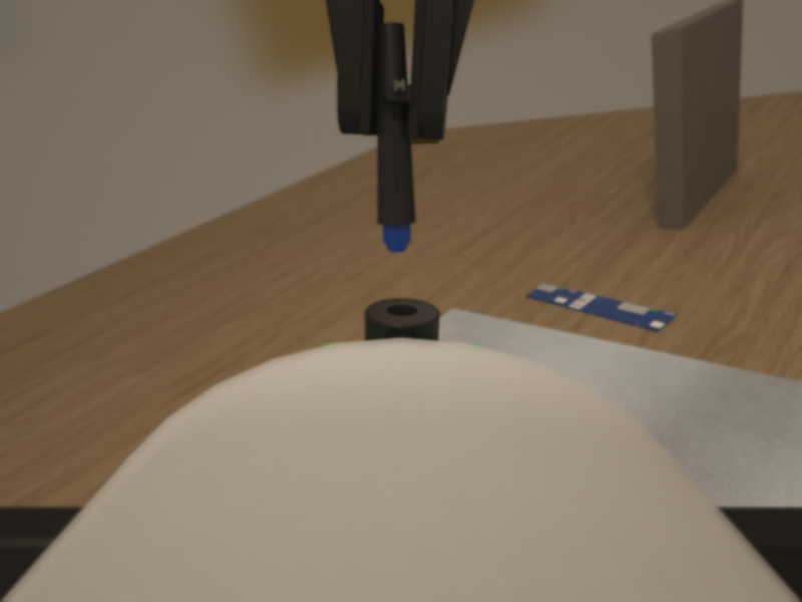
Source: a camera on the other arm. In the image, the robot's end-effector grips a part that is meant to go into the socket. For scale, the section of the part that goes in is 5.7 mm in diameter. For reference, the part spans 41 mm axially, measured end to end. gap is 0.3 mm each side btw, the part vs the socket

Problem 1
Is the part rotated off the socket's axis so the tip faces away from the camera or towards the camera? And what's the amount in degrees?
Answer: Towards, 5 deg

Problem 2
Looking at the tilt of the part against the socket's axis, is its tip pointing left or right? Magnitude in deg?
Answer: Right, 3 deg

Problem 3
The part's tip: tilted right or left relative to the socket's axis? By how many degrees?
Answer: Right, 3 deg

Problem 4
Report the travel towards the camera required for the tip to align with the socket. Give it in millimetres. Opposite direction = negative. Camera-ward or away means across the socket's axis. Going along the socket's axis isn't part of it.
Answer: 4

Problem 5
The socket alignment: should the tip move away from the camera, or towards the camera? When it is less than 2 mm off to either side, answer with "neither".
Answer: Towards
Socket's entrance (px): (402, 310)
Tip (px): (397, 250)
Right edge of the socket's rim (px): (417, 310)
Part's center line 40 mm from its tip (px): (390, 34)
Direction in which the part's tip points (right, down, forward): [0.03, 0.96, 0.27]
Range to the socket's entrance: 10.7 cm
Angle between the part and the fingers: 5 deg

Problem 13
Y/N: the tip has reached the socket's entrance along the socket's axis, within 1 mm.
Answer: No
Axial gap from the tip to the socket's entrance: 12 mm
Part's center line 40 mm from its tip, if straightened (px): (400, 30)
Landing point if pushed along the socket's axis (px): (396, 303)
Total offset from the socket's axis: 4 mm
